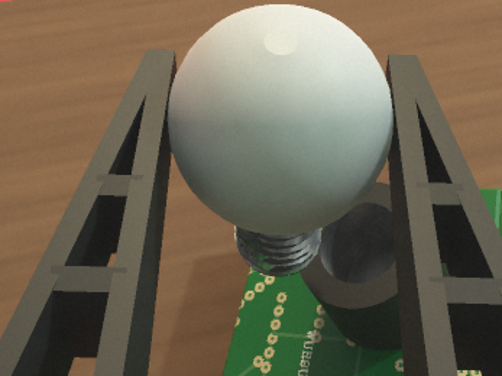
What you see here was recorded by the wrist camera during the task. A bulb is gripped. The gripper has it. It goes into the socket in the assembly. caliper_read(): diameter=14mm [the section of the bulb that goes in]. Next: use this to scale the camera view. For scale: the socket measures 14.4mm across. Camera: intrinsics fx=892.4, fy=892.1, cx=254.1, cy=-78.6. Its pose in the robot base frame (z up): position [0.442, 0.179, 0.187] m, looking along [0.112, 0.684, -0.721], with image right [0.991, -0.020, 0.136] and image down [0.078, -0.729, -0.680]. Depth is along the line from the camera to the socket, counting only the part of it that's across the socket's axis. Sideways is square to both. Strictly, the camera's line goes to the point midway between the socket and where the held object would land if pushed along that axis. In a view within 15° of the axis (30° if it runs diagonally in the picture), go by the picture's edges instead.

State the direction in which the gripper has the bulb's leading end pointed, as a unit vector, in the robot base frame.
[0.14, -0.11, -0.98]
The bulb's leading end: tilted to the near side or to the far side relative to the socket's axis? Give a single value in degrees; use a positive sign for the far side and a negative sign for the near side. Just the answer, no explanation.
13
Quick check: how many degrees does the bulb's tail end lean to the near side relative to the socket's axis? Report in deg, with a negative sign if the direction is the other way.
13
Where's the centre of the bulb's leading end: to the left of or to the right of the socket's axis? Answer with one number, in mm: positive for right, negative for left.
-11
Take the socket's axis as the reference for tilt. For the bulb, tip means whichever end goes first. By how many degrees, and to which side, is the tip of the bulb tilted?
19° to the left
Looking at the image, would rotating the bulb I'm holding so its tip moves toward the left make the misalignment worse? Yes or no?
Yes
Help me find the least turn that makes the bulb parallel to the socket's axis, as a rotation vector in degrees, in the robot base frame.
[-3, -22, 2]
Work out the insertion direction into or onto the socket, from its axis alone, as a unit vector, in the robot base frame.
[0.51, -0.14, -0.85]
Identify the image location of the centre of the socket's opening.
[360, 241]
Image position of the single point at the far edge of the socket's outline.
[338, 212]
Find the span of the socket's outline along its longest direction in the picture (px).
87
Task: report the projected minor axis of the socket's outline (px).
75
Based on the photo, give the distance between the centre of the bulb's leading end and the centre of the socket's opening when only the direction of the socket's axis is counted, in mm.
9
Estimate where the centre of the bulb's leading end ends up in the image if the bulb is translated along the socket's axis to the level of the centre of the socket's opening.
[298, 266]
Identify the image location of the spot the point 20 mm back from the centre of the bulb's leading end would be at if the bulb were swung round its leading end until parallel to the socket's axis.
[227, 169]
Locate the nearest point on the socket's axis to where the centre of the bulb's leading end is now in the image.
[341, 212]
